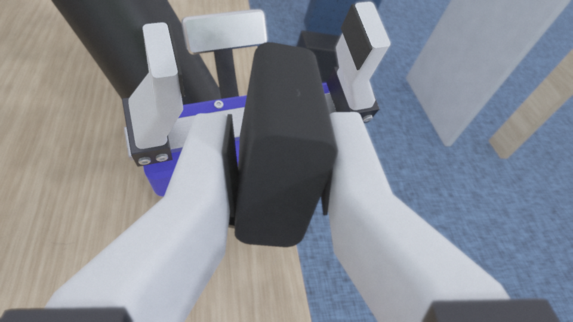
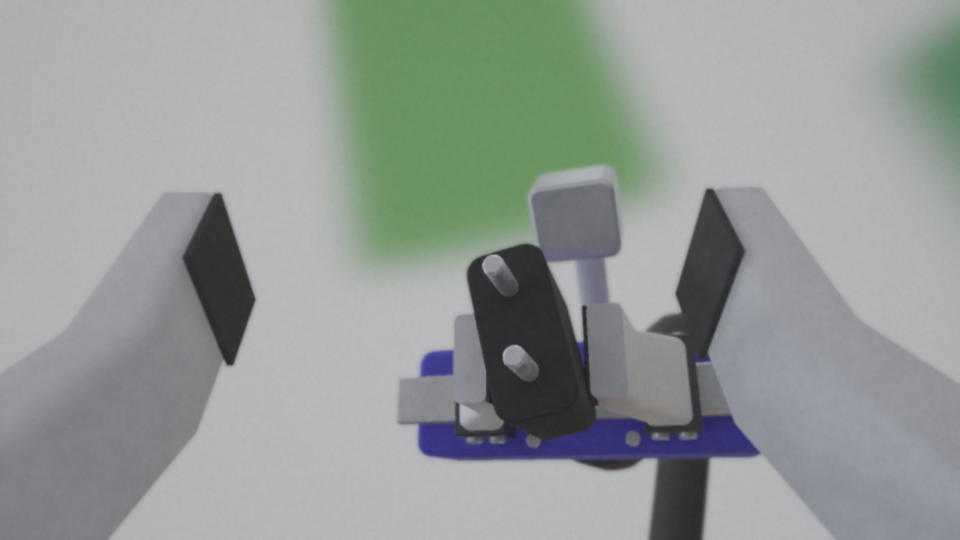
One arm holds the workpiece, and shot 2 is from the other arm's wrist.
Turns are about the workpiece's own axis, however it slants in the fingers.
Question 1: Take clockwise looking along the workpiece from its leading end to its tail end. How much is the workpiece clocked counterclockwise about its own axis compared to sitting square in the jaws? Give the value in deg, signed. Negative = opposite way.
+12
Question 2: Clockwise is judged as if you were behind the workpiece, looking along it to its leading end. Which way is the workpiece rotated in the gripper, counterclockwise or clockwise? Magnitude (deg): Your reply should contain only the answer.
clockwise, 12°
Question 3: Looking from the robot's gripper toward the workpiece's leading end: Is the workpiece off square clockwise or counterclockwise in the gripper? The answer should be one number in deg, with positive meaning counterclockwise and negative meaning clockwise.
-12
